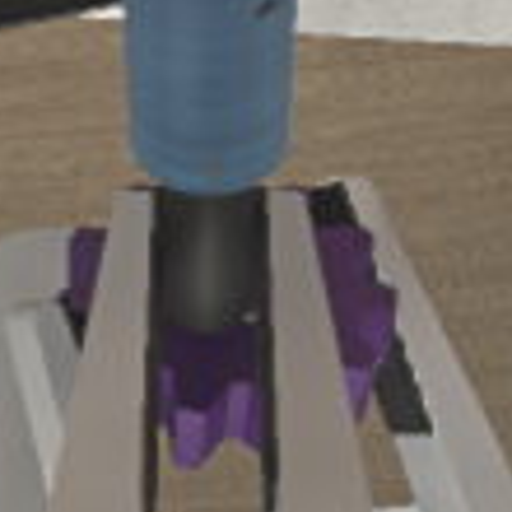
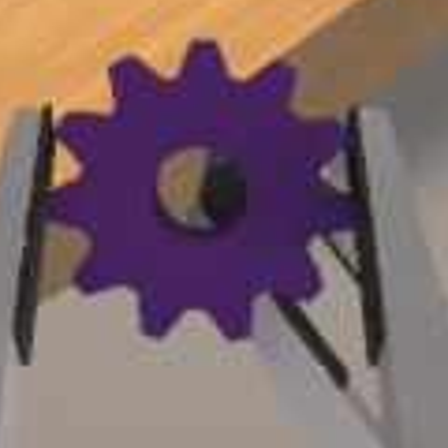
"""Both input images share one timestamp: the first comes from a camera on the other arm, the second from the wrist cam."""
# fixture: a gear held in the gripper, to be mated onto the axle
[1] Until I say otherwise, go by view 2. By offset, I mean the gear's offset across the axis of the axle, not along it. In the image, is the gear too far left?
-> Yes
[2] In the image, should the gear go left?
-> No
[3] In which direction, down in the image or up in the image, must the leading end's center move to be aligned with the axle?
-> Down
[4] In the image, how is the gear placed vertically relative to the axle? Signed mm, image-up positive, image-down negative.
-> +1.9 mm
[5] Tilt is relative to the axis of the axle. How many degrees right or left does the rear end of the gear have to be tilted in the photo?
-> 5° left.
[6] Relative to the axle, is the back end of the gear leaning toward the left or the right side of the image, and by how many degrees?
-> Toward the right side, 5 degrees
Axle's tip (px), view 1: (209,299)
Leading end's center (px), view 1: (229,283)
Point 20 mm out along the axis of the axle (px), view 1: (209,398)
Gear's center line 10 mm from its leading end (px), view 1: (222,337)
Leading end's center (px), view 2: (202,183)
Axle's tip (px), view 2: (235,195)
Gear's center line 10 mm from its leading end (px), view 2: (199,194)
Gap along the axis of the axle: 1.9 mm
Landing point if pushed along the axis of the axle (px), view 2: (204,181)
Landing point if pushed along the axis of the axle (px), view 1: (229,273)
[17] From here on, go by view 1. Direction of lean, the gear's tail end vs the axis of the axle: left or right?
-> Left
